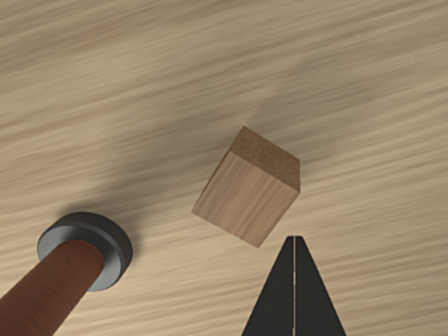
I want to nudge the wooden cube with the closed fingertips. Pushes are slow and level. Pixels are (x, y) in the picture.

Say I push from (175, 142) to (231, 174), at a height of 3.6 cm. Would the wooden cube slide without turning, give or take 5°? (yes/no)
yes
